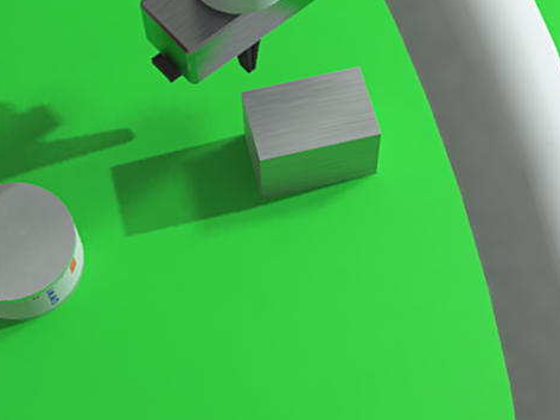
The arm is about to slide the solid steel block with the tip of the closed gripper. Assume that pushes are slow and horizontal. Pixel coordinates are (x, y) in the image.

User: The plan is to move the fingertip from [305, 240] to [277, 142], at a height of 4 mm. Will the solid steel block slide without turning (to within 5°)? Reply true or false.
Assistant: false
